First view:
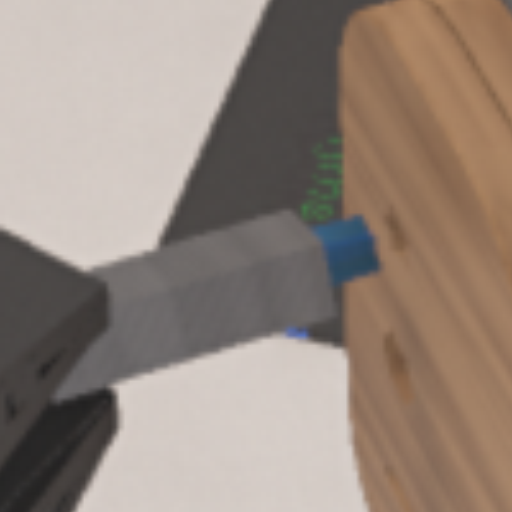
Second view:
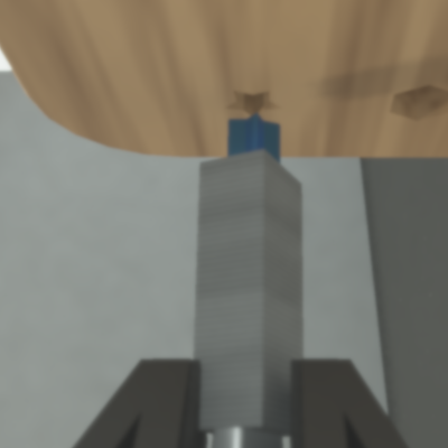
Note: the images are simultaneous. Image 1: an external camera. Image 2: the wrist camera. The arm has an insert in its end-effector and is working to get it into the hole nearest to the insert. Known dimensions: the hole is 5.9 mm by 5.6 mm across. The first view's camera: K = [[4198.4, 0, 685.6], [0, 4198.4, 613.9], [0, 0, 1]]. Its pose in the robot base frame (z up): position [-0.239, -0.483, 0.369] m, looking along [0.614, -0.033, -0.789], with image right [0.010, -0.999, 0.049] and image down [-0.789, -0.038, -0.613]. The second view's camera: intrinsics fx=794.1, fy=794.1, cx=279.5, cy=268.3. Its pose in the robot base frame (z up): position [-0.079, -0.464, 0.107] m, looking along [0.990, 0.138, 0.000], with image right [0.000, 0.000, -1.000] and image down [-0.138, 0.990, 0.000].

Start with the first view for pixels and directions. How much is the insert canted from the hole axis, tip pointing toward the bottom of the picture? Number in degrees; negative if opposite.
0
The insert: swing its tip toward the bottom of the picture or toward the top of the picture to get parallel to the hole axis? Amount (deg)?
0 degrees
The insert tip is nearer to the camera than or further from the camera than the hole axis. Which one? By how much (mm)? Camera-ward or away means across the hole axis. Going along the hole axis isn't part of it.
0.1 mm nearer
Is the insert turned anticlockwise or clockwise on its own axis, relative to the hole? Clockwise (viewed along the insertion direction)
Anticlockwise
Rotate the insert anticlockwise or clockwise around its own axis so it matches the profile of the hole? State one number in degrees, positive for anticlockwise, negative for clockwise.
-25
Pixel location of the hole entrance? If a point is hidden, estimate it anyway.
(397, 236)
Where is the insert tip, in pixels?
(370, 245)
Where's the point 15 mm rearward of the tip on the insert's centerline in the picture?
(202, 295)
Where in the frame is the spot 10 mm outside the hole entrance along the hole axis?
(285, 269)
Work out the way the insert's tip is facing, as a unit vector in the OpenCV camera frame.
[0.91, -0.30, 0.29]
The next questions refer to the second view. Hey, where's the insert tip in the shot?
(253, 124)
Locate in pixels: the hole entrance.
(253, 103)
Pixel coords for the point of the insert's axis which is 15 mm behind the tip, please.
(251, 270)
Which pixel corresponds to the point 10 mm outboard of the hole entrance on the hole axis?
(252, 196)
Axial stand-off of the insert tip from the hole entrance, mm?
2.4 mm
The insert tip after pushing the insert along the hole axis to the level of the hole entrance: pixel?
(253, 103)
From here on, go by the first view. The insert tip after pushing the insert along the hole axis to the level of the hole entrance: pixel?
(397, 236)
